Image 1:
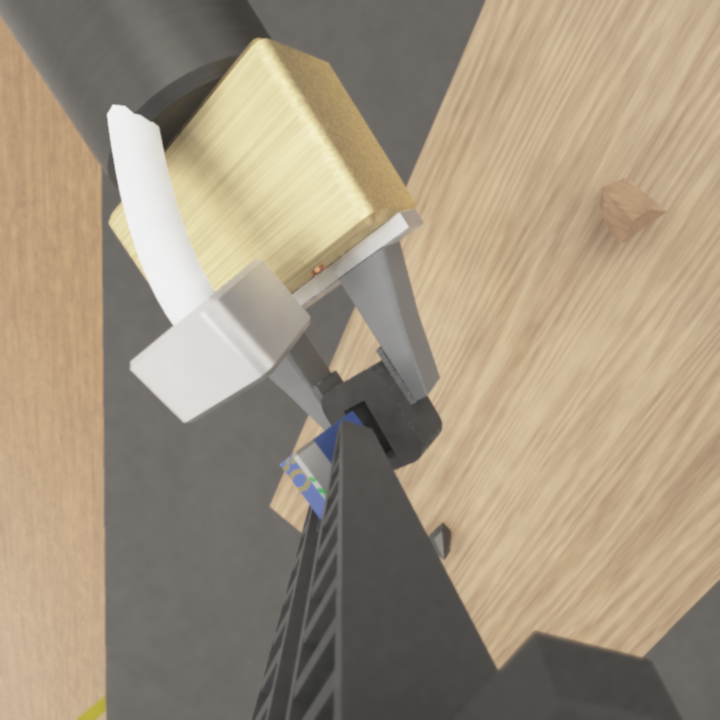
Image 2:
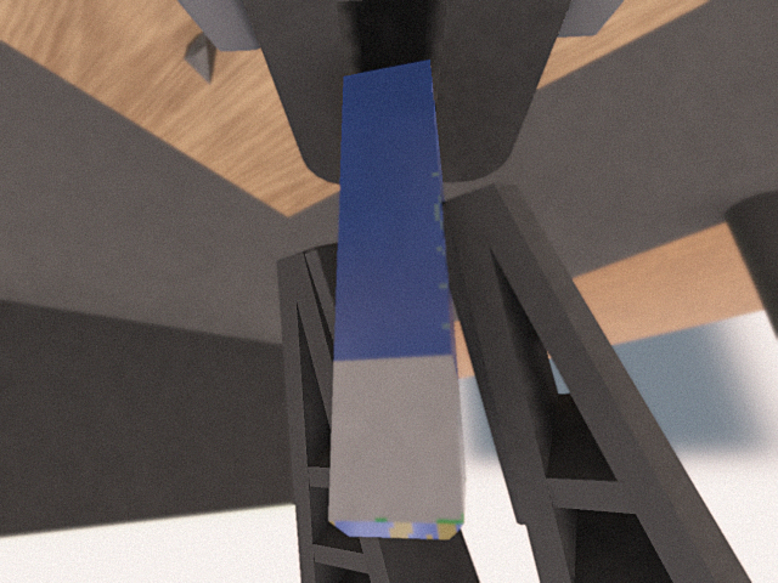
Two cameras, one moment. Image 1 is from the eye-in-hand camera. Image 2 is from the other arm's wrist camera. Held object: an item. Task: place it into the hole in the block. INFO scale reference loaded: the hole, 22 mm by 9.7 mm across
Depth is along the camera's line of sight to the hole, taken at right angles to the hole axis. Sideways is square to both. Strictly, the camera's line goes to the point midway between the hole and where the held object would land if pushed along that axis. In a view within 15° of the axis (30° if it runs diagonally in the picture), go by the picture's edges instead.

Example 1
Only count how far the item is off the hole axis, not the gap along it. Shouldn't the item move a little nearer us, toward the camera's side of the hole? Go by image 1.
No
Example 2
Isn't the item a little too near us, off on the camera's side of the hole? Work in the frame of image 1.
Yes
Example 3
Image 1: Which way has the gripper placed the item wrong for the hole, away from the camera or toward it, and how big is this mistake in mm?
Toward the camera, 0.9 mm.
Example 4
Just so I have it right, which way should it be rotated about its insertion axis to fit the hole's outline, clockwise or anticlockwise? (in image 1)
Clockwise
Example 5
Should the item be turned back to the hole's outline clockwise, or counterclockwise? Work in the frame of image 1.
clockwise
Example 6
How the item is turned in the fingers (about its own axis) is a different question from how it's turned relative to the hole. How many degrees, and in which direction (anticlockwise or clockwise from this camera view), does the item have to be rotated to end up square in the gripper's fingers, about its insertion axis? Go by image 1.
22°, anticlockwise
